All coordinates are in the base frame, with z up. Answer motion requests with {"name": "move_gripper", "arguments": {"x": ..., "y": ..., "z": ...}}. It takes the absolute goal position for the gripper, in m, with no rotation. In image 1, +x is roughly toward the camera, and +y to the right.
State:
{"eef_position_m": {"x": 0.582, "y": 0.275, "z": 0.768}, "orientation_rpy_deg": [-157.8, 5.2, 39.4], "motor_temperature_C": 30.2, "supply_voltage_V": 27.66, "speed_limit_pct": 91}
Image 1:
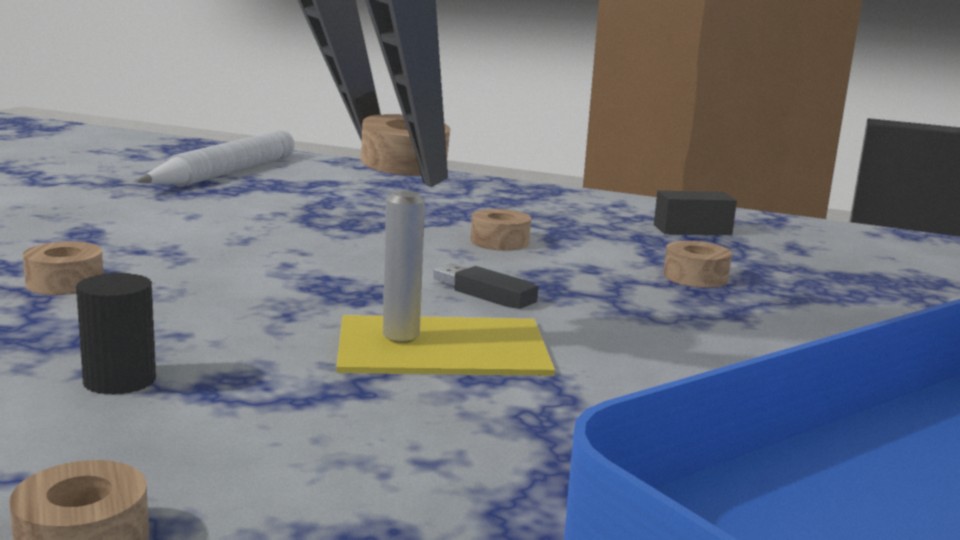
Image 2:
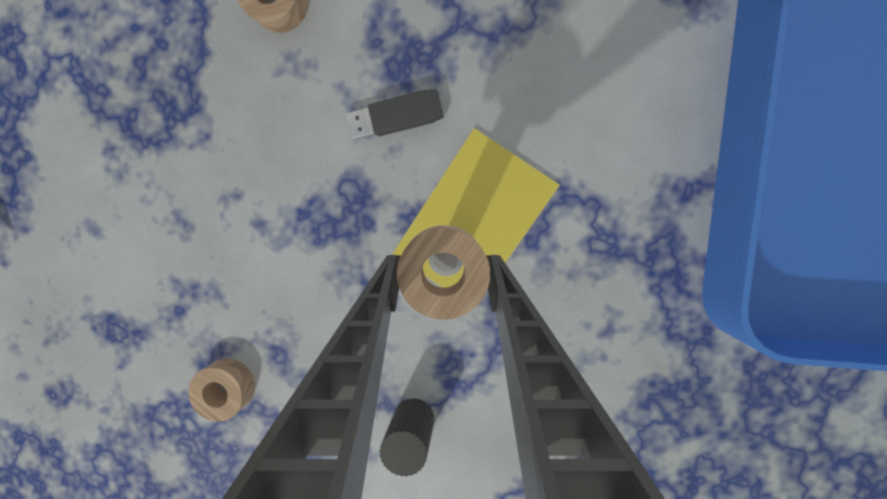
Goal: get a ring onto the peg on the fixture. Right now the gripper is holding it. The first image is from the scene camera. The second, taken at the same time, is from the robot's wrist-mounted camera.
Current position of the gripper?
{"x": 0.582, "y": 0.275, "z": 0.768}
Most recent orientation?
[-157.8, 5.2, 39.4]
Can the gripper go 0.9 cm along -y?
{"name": "move_gripper", "arguments": {"x": 0.582, "y": 0.266, "z": 0.768}}
